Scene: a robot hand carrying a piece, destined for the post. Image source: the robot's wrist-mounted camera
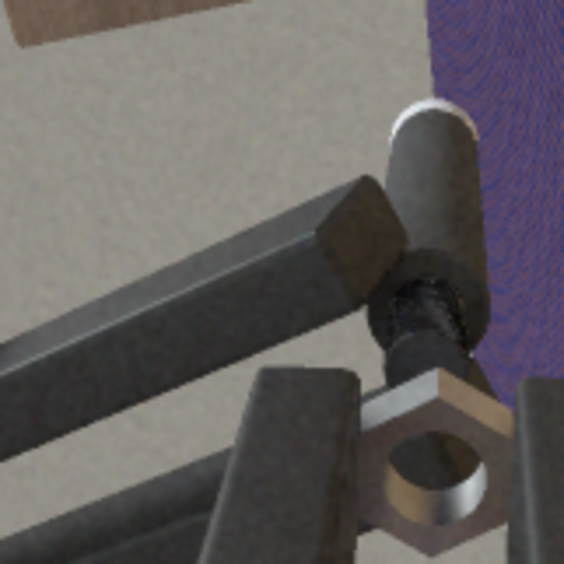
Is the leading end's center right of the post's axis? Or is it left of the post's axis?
Right
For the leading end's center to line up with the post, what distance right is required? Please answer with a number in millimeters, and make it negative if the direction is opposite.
-1.0
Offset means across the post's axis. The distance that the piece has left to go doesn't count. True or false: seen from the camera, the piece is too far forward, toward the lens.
False
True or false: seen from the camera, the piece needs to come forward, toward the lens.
True
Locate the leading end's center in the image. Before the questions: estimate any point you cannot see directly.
(435, 445)
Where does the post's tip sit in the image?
(425, 371)
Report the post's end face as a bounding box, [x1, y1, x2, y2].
[384, 331, 467, 411]
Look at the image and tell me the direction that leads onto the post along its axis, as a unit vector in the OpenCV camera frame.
[0.02, -0.30, 0.95]
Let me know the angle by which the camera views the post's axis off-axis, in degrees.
18°
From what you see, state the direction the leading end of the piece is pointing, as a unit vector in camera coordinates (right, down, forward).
[0.03, -0.35, 0.93]
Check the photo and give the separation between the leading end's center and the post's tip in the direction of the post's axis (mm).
9.5 mm
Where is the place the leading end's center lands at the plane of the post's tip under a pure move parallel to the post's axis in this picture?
(436, 409)
